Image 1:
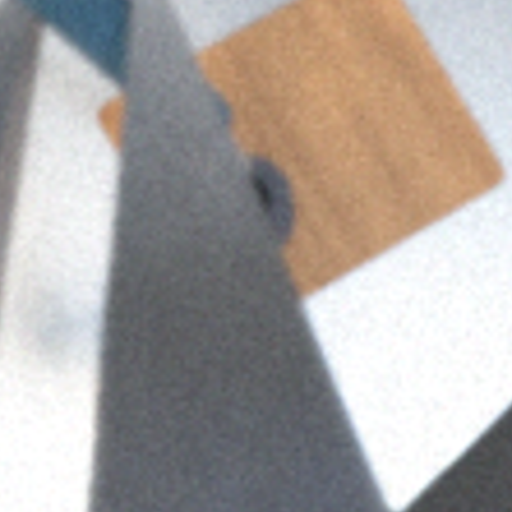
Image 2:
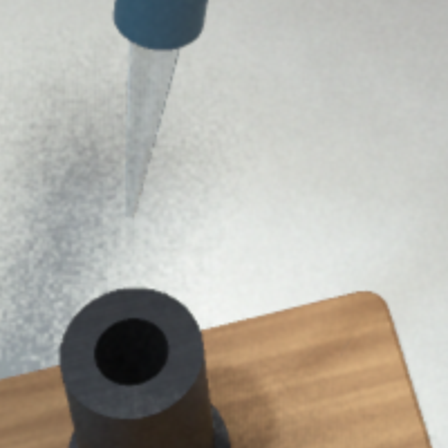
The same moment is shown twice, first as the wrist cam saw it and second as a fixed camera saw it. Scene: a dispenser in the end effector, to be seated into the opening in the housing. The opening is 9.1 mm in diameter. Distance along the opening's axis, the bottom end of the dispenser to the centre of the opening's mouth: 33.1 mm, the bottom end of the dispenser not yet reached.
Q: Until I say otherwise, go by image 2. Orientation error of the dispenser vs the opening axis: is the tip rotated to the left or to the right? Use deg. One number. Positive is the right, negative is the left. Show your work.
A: Tip at [130, 214]
30 mm back along its center line: [158, 17]
If it were straight, that would be at [106, 64]
The difference has a component of 59.8 px to the right
At about 9.95 px/mm, that's 59.8 / 9.95 = 6.0 mm
Its back end leans asin(6.0 / 30) = 12° that way, so its tip points to the left
Answer: -12
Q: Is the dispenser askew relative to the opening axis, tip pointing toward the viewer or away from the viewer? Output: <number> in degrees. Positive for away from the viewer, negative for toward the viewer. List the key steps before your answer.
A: Tip at [130, 214]
30 mm back along its center line: [158, 17]
If it were straight, that would be at [106, 64]
The difference has a component of 43.2 px away from the viewer
At about 8.14 px/mm, that's 43.2 / 8.14 = 5.3 mm
Its back end leans asin(5.3 / 30) = 10° that way, so its tip points toward the viewer
Answer: -10
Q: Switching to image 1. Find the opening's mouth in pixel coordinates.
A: [248, 199]
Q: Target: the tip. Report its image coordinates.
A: [248, 165]
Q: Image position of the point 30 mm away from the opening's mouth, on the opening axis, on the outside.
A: [251, 181]
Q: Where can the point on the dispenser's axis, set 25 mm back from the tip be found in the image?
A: [210, 128]
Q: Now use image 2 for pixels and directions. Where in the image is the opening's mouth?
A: [131, 351]
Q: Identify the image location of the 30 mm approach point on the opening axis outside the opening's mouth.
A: [110, 229]
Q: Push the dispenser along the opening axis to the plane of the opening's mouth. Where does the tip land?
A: [151, 350]
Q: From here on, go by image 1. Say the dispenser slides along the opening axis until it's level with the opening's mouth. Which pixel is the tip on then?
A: [244, 187]
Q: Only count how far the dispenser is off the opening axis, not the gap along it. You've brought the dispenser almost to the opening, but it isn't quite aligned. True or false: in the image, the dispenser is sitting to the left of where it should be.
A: True
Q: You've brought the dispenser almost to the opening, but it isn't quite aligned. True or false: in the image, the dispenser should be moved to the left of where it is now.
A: False
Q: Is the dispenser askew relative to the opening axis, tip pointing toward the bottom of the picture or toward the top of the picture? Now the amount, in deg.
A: down, 6°
